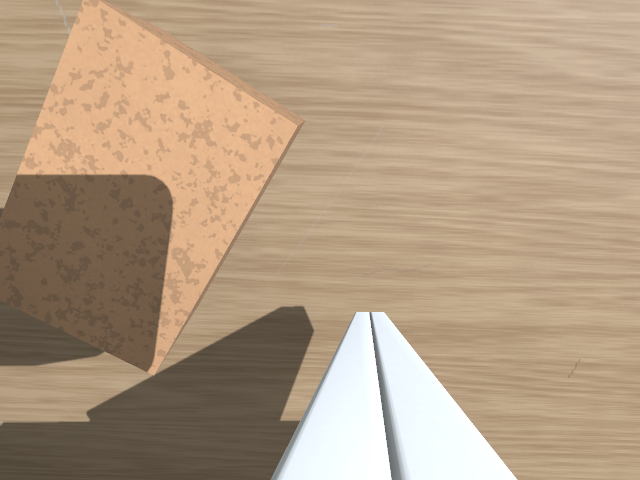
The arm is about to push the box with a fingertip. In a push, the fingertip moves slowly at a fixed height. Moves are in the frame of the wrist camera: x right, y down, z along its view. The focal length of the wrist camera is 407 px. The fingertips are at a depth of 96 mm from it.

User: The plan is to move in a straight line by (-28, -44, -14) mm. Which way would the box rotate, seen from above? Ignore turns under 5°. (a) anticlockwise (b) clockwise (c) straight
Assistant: a
